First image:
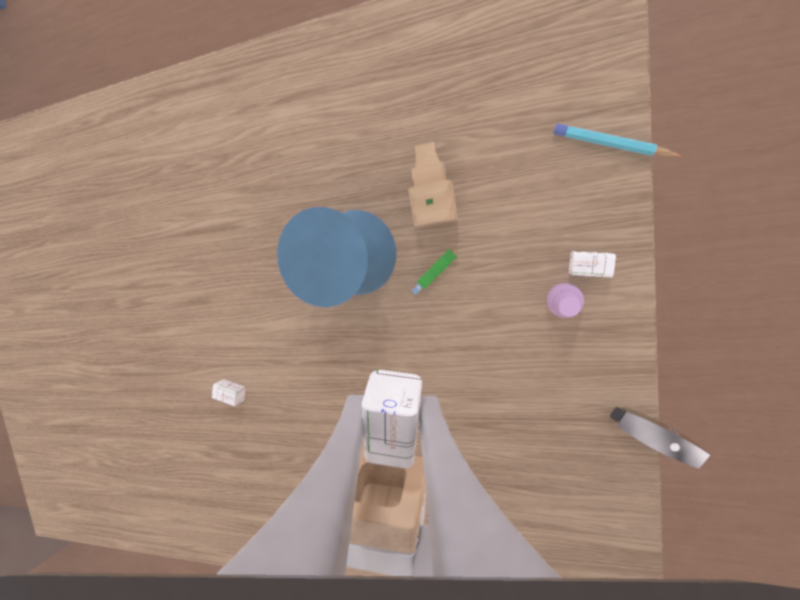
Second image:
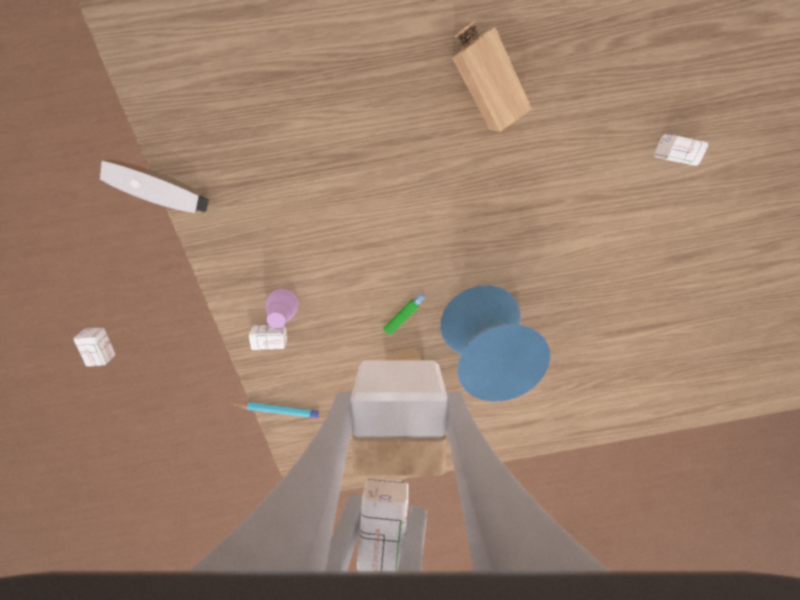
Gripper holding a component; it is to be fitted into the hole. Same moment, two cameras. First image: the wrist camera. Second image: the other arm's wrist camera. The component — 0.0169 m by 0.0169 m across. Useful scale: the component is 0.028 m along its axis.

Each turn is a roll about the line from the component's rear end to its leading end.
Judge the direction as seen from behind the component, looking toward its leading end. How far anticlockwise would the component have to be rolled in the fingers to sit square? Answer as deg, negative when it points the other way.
9.0
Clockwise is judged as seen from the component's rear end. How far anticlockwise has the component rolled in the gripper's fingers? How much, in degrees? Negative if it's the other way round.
-9.0
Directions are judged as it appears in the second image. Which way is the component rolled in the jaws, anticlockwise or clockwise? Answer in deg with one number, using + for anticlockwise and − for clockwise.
9.0
